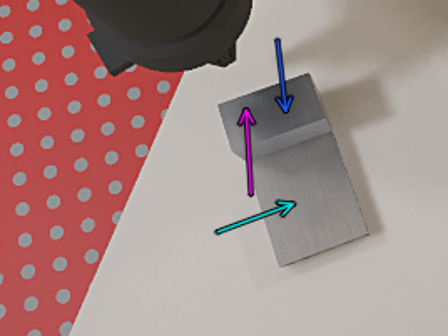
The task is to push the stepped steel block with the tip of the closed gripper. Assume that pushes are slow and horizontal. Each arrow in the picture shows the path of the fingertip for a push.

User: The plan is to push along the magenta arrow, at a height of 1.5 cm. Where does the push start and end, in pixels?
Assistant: From (251, 194) to (246, 110)

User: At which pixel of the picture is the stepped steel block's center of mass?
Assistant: (290, 151)

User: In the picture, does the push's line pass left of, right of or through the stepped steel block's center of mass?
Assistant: Left of it

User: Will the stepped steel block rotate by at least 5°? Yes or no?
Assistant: Yes
